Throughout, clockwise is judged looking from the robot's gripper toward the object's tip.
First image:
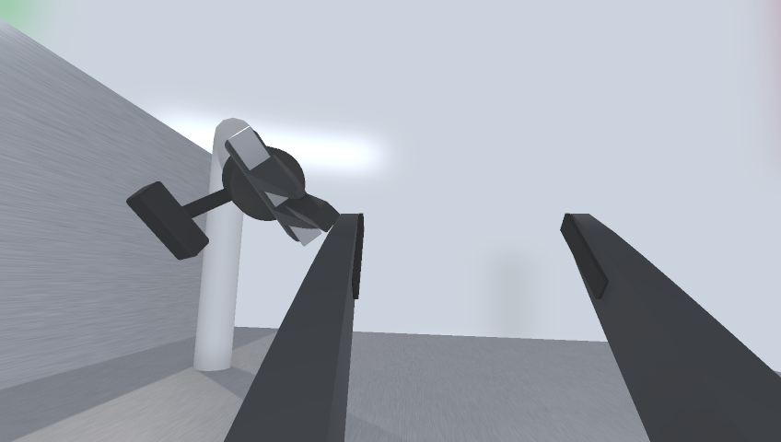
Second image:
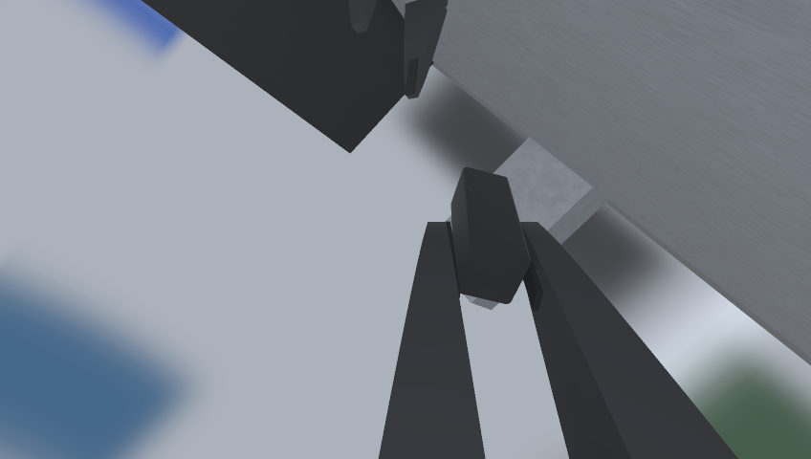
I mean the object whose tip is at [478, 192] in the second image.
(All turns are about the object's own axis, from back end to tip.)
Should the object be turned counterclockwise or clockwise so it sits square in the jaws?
Counterclockwise
